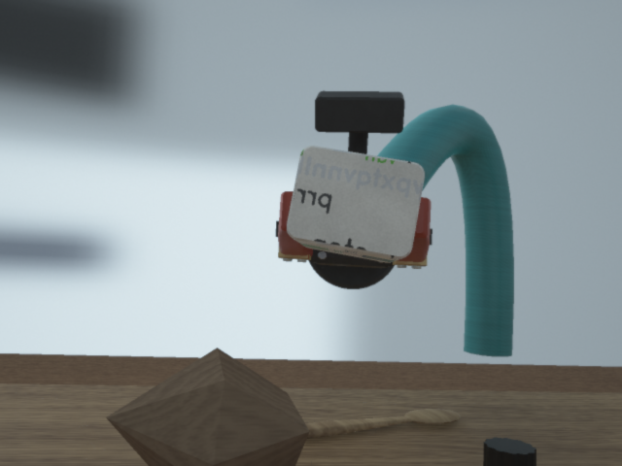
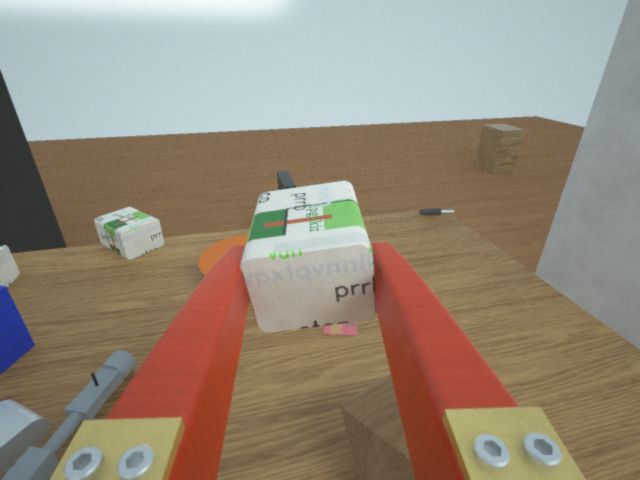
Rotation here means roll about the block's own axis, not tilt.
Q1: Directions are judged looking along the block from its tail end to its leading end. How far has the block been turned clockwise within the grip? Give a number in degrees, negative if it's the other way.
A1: -7
